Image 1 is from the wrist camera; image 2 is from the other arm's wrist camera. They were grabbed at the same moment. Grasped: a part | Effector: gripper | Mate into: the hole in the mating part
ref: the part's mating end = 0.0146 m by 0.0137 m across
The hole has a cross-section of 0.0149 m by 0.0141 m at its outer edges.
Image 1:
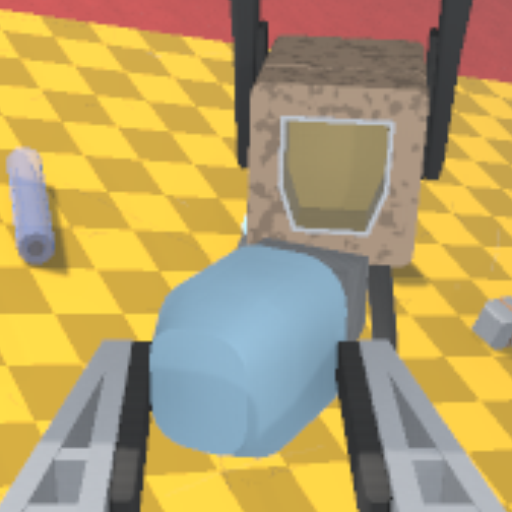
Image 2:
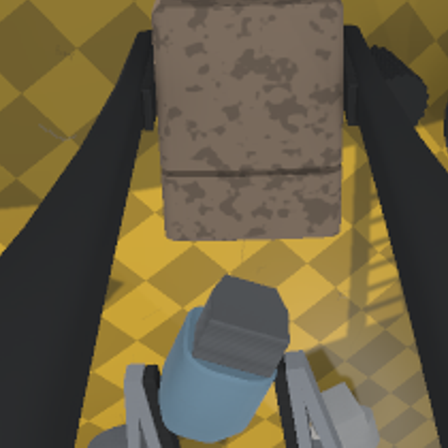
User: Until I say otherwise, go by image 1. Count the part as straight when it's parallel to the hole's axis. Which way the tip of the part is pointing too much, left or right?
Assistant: It points too much to the right.
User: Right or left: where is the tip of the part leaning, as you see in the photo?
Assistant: right
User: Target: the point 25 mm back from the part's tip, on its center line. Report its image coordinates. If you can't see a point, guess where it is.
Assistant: [215, 379]
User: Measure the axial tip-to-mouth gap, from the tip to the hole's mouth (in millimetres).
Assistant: 26.8 mm
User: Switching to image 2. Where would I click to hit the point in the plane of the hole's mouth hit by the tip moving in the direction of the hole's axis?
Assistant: [248, 170]
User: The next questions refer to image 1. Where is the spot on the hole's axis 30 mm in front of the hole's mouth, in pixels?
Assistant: [321, 252]
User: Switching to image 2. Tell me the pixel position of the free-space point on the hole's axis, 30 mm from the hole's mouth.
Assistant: [255, 346]
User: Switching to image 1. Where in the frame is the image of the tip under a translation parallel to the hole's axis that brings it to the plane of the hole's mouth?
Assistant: [326, 230]
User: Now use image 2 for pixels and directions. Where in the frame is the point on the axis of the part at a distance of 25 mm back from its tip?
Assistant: [201, 400]
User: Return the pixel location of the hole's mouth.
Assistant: [251, 195]
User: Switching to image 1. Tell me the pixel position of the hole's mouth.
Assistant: [333, 177]
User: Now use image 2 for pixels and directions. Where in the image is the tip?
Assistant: [251, 304]
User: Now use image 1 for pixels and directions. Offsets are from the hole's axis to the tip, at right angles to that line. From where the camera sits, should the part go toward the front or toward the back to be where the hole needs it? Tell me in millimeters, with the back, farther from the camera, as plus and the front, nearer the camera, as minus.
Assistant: -7.7 mm
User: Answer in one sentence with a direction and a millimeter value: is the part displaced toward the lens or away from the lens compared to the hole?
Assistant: It is displaced 7.7 mm away from the lens.
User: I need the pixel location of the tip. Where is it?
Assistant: [315, 302]
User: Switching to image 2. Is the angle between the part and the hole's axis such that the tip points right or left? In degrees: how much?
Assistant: right, 21.7 degrees
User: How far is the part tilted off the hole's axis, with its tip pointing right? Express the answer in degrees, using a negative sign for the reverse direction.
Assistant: 21.7
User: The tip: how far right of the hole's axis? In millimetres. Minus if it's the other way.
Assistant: -0.5
